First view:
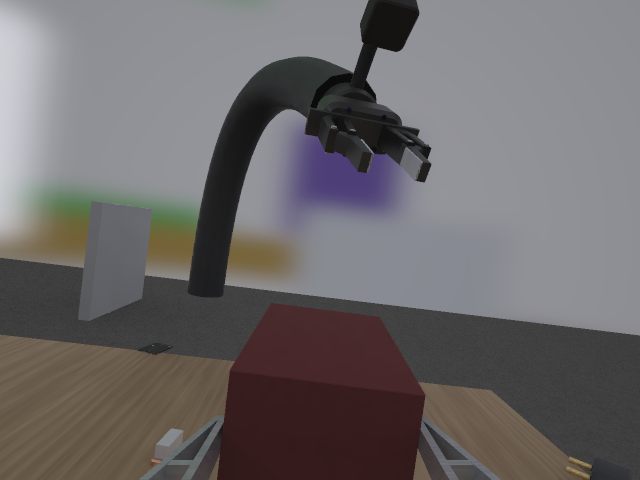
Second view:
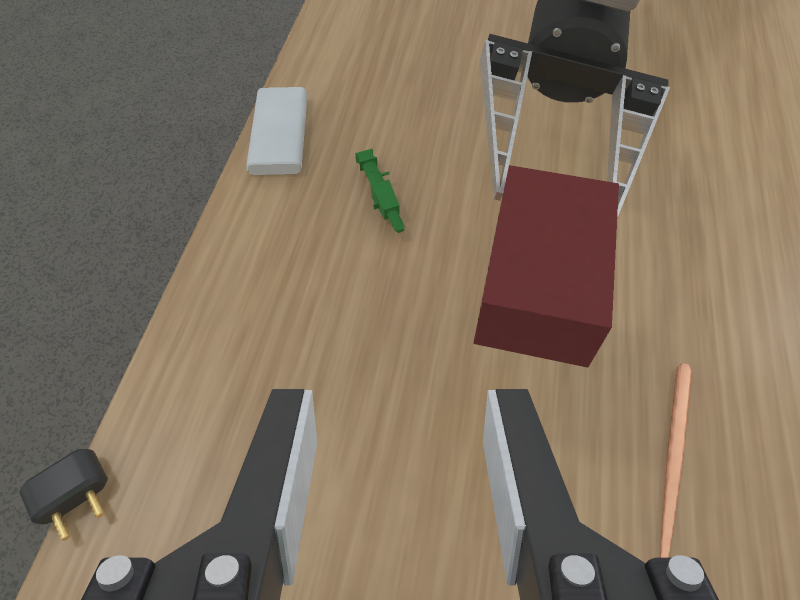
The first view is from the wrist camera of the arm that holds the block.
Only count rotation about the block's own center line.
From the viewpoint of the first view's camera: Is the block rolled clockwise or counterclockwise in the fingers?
clockwise
